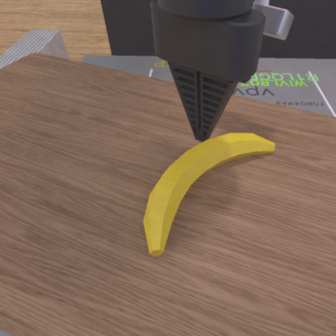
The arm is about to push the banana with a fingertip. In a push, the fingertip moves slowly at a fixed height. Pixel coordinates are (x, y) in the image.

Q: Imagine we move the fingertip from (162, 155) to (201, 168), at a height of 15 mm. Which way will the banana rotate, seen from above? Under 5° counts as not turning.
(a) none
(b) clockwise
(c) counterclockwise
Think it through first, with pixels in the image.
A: In the image, it goes mostly right.
The center of mass is at (200, 169).
The push's line passes through the center of mass.
Pushing right, through the center of mass, slides it with almost no turn.
Answer: a
